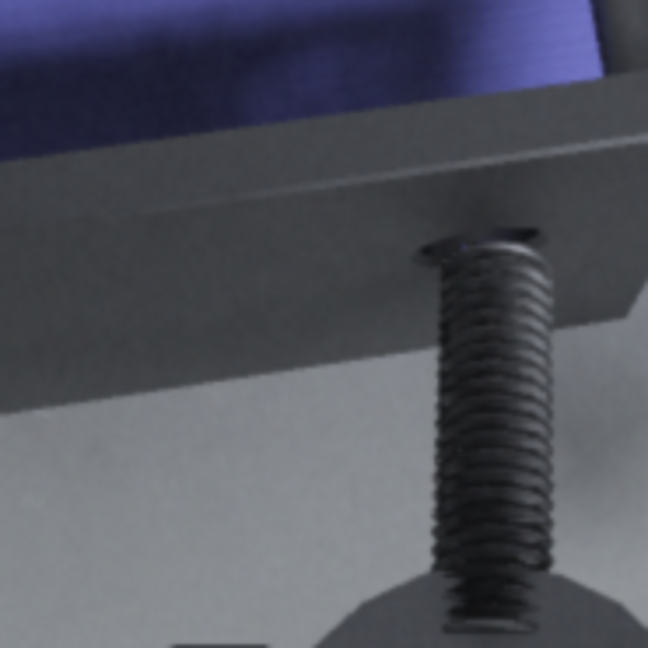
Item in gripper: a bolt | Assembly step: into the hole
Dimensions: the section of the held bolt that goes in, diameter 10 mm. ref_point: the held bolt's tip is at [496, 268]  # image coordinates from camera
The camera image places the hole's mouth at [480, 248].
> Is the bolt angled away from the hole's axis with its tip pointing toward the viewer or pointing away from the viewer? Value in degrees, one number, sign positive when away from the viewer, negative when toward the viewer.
19
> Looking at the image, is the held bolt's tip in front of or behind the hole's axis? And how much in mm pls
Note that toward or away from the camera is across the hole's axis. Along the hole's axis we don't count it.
1.1 mm behind
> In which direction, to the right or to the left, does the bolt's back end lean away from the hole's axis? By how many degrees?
9 degrees left
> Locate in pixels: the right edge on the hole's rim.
[541, 238]
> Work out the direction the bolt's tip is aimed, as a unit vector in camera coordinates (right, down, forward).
[0.00, -0.90, 0.44]
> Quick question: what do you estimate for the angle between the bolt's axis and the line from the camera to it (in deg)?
58
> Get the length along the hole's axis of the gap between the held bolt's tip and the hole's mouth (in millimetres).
1.7
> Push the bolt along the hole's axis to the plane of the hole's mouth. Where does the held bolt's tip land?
[492, 249]
